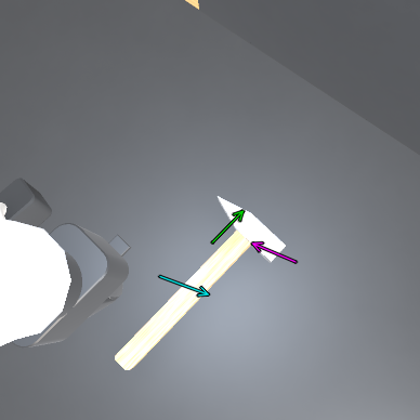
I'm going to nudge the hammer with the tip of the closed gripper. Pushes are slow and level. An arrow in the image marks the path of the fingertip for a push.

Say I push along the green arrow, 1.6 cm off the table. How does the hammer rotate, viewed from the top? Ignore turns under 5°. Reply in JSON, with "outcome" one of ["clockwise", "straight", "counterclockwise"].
{"outcome": "clockwise"}
